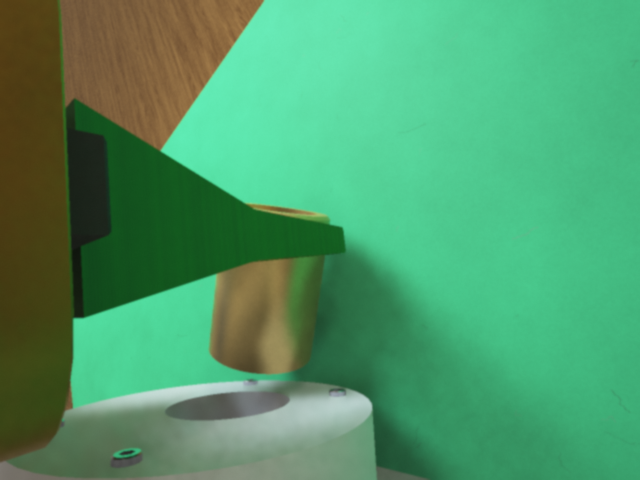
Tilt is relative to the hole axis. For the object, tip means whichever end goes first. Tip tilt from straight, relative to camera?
20° away from the camera.

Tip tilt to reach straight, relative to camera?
20° toward the camera.

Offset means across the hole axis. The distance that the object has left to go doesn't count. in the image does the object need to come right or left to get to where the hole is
left

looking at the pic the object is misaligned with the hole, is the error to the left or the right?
to the right

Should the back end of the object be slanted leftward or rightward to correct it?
It should be slanted leftward.

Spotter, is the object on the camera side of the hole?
No

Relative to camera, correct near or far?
Near

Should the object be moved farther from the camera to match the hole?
No
